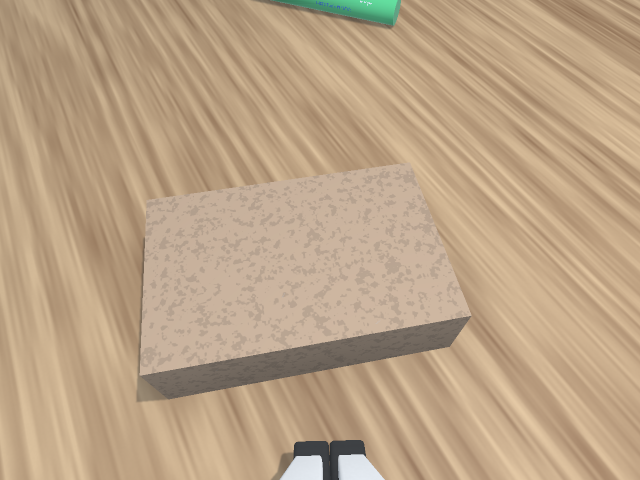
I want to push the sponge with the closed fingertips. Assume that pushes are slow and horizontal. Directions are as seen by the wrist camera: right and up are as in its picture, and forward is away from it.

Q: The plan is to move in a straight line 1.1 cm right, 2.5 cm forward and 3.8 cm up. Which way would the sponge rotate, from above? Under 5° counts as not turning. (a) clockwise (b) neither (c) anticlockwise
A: c

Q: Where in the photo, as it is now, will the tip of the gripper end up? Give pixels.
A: [359, 319]

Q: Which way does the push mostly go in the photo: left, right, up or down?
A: up
